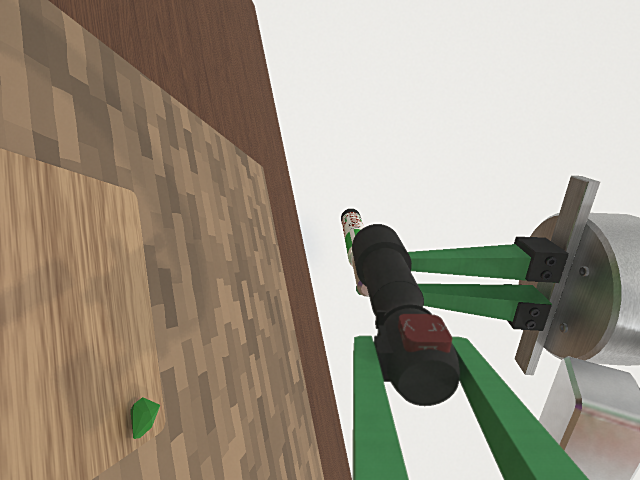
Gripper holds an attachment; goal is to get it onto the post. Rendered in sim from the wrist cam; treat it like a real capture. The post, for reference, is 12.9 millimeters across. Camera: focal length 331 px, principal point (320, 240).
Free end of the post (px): (369, 288)
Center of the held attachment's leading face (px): (375, 246)
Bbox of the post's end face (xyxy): [361, 281, 377, 295]
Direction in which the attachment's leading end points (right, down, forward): [0.01, -0.38, 0.93]
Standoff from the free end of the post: 5.1 mm
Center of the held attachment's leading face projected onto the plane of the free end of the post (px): (374, 242)
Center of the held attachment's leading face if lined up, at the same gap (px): (370, 293)
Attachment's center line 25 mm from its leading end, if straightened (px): (385, 270)
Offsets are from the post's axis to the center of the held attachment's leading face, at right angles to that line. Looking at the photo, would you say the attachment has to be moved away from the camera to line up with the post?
Yes
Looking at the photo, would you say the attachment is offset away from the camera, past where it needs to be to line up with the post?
No
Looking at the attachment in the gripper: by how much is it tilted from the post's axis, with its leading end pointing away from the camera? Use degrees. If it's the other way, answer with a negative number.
1
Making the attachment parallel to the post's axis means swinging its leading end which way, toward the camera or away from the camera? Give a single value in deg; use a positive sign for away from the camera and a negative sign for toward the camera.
-1
